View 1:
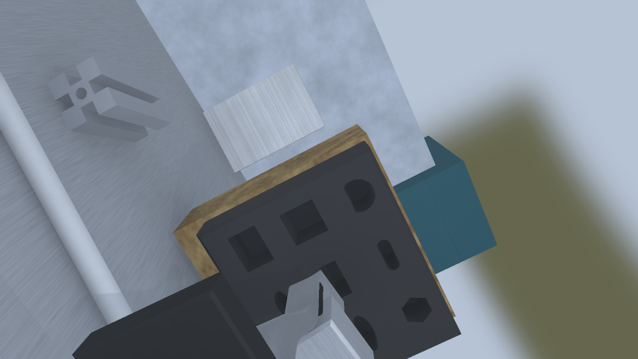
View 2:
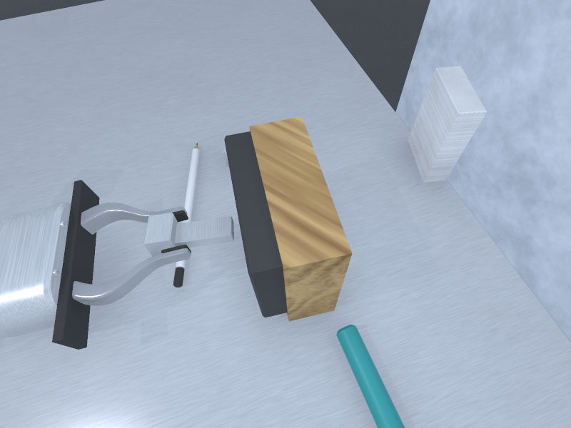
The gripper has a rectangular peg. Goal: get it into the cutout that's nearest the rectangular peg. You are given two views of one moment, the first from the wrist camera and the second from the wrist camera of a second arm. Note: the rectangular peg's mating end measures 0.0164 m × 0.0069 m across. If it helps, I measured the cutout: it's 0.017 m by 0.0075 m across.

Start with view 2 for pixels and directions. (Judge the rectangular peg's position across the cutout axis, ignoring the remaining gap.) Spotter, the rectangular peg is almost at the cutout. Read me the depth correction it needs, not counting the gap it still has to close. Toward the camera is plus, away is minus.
+5 mm
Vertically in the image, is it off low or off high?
Low
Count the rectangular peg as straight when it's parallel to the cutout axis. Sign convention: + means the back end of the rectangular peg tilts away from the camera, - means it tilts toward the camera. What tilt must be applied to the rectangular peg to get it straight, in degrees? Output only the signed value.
-4.4
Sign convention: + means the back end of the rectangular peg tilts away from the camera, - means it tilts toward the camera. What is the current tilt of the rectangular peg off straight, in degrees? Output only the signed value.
+4.4
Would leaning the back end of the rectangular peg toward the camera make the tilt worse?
No
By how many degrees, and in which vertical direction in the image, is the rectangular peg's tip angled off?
3.8° down
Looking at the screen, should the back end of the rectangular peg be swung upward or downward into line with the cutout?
downward
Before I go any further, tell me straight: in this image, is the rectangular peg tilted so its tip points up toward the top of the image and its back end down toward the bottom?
No
